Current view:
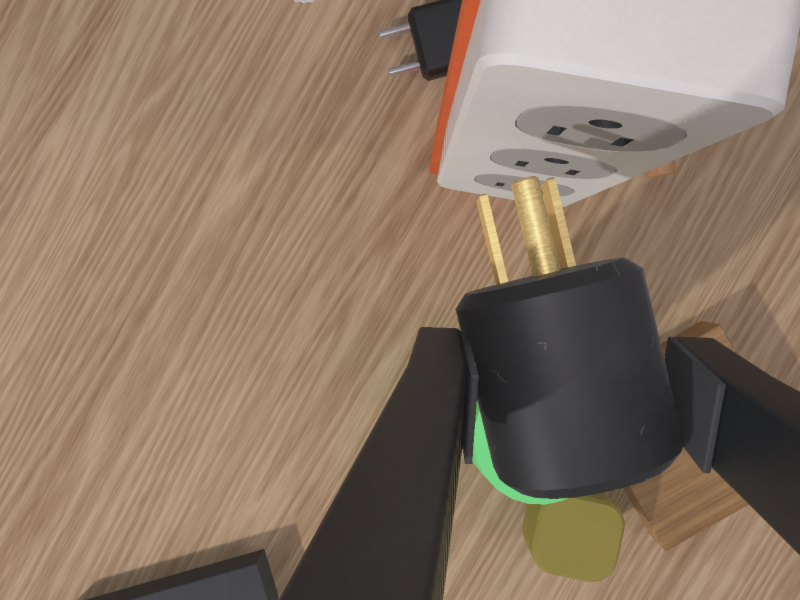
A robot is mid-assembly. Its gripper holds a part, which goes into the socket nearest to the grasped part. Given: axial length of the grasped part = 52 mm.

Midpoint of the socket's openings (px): [596, 131]
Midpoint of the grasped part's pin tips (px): [518, 183]
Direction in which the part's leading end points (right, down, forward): [-0.23, -0.97, -0.02]
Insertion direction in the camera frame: [0.17, -0.98, -0.04]
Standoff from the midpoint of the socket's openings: 1.2 cm
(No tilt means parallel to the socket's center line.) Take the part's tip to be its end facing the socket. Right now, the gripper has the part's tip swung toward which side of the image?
Left
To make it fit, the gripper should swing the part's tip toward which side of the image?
Right
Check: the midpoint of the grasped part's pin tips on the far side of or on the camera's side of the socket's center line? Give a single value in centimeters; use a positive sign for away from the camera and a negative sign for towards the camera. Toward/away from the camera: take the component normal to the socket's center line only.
-0.5
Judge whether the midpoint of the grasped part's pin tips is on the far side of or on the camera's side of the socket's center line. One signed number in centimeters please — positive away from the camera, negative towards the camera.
-0.5
